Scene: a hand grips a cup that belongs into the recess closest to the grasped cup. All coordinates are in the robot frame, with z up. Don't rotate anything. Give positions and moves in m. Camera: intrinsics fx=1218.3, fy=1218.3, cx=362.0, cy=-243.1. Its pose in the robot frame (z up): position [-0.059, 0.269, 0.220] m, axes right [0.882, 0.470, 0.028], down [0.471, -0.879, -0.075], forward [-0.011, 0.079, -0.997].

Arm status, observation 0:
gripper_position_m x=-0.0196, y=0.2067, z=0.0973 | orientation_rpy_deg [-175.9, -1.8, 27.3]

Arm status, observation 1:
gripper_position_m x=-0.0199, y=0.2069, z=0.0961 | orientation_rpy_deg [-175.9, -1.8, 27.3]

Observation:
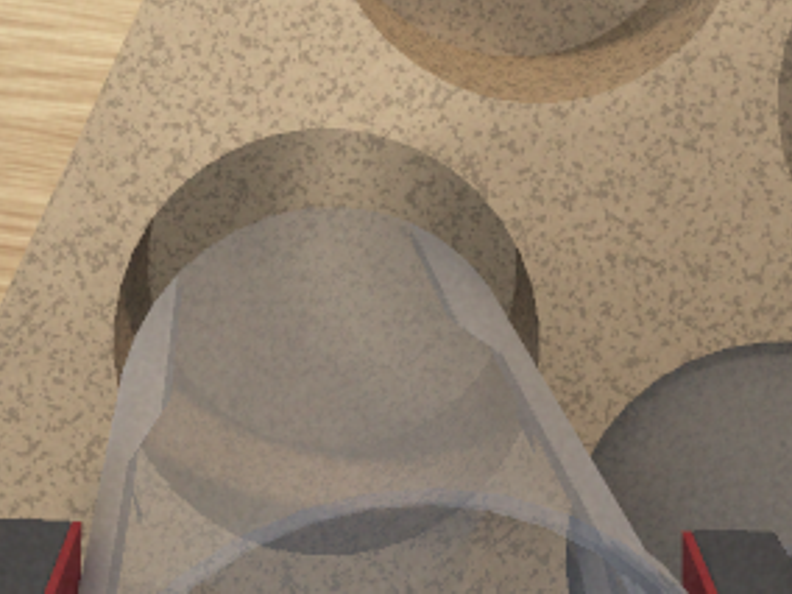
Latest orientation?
[-175.9, -1.8, 27.3]

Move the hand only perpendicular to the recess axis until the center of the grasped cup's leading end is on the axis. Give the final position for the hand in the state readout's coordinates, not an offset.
x=-0.0218, y=0.2103, z=0.0964

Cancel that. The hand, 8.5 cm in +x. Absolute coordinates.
x=0.0651, y=0.2069, z=0.0961
